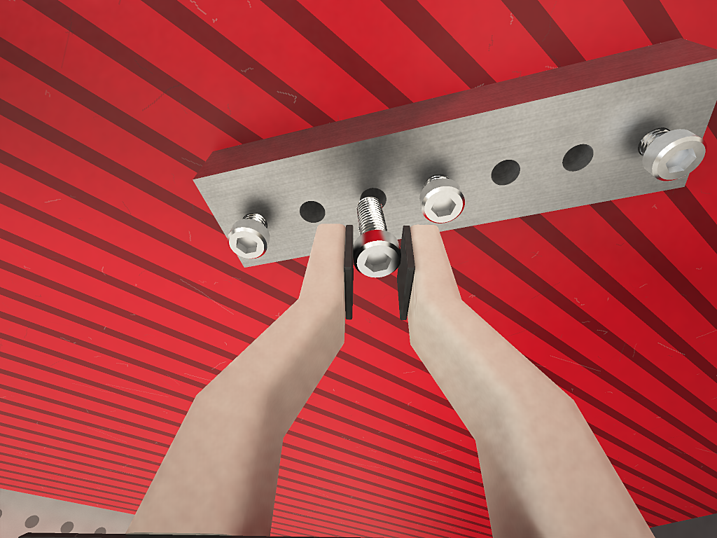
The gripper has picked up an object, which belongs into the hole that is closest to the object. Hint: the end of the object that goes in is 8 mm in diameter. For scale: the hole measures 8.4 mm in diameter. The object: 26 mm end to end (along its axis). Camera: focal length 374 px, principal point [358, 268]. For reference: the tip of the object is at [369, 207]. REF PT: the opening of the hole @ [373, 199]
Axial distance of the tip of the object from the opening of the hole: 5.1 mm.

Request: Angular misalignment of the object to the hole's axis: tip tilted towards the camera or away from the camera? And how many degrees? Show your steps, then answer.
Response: Tip at [369, 207]
20 mm back along its center line: [375, 247]
If it were straight, that would be at [369, 247]
The difference has a component of 0.1 px away from the camera
At about 2.95 px/mm, that's 0.1 / 2.95 = 0.0 mm
Its back end leans asin(0.0 / 20) = 0° that way
So: 0 deg
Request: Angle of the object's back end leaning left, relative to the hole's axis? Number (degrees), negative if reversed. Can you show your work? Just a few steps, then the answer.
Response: Tip at [369, 207]
20 mm back along its center line: [375, 247]
If it were straight, that would be at [369, 247]
The difference has a component of 5.7 px right
At about 3.75 px/mm, that's 5.7 / 3.75 = 1.5 mm
Its back end leans asin(1.5 / 20) = 4° that way, so its tip points left
So: -4
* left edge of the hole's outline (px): [359, 200]
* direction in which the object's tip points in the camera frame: [-0.06, -0.66, 0.75]
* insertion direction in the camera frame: [0.01, -0.66, 0.75]
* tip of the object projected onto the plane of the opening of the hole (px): [369, 198]
